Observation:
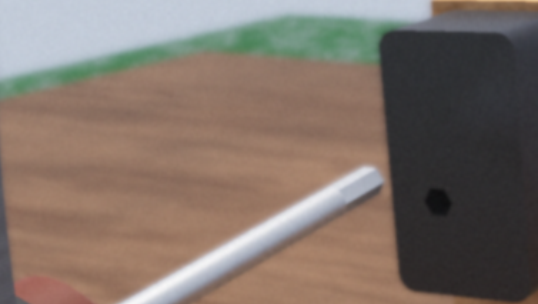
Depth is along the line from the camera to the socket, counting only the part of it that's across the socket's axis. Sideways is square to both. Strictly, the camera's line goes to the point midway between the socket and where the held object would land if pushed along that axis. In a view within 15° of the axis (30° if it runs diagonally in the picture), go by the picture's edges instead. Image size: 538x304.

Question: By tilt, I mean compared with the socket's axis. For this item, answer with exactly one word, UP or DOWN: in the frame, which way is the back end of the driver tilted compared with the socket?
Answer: DOWN
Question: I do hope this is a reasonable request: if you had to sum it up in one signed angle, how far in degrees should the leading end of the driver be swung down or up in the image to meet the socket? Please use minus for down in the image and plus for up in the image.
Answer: -3.4°
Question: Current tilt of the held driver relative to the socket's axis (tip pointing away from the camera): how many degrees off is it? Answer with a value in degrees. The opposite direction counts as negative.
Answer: -5.1
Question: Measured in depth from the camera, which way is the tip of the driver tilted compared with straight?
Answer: Toward the camera
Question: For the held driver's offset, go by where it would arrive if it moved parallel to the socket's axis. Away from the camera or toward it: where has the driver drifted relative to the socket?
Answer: Toward it
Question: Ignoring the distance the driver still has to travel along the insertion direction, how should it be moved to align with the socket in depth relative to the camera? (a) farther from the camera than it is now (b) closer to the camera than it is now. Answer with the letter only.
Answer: a
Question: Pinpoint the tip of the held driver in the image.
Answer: (373, 179)
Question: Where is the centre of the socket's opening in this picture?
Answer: (438, 202)
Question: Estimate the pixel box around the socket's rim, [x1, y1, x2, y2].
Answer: [424, 188, 451, 216]
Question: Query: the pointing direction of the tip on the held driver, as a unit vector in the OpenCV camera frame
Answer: [0.49, -0.36, 0.79]
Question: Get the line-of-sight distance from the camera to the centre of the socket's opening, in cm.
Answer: 27.0 cm
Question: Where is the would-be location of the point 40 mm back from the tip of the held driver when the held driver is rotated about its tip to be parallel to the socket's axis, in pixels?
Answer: (206, 255)
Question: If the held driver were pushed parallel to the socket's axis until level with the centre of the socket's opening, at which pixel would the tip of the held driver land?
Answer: (434, 151)
